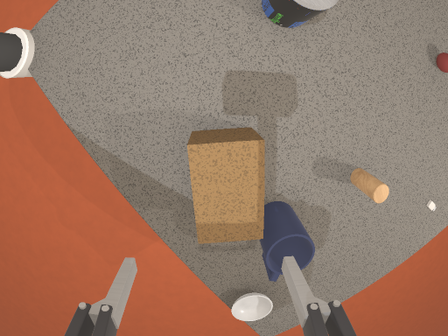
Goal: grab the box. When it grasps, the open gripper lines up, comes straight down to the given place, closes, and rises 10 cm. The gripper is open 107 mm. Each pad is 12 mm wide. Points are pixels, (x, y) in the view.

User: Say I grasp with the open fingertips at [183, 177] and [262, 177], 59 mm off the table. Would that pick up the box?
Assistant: Yes.
